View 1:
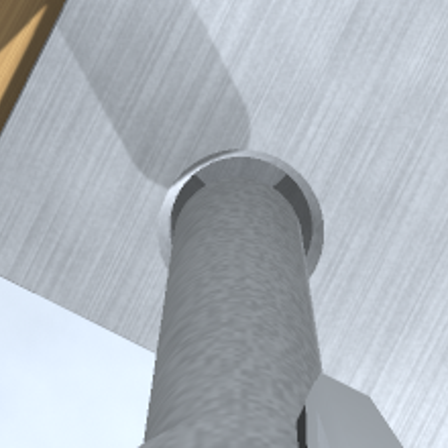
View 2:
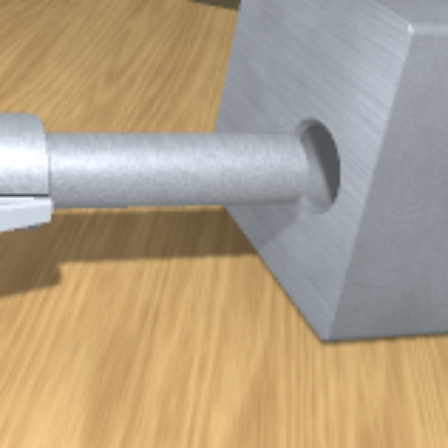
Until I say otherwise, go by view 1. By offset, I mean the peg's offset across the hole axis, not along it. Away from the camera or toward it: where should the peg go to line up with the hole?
Away from it
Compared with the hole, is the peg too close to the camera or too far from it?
Too close
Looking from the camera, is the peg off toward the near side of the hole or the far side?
Near side
